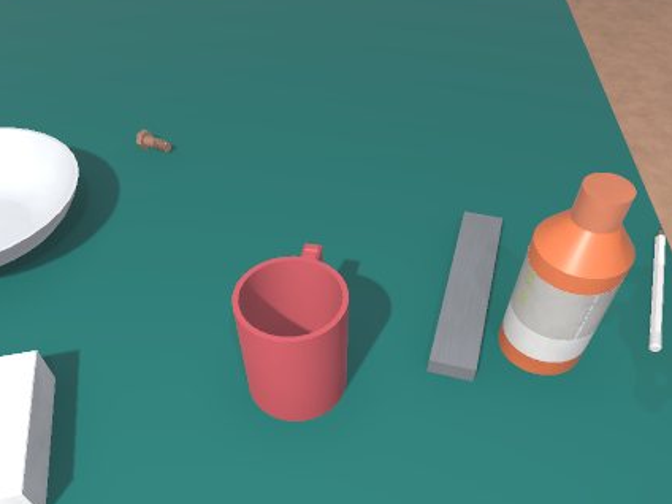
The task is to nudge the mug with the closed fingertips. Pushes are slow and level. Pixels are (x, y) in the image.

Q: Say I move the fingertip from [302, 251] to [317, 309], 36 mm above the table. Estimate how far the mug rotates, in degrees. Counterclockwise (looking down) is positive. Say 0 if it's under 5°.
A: -15
